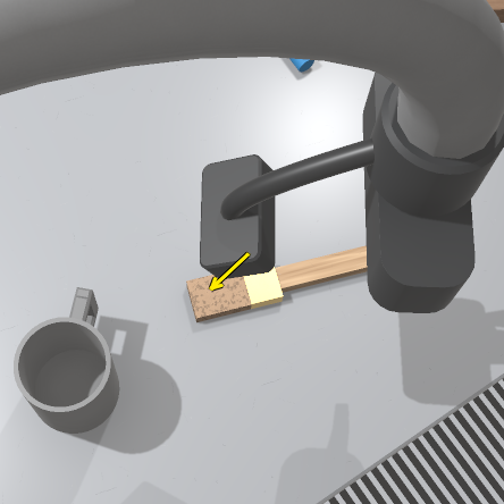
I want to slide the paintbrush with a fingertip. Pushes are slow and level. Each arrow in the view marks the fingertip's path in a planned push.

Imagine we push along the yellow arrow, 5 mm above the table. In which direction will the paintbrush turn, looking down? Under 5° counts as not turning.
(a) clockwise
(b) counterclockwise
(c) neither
b
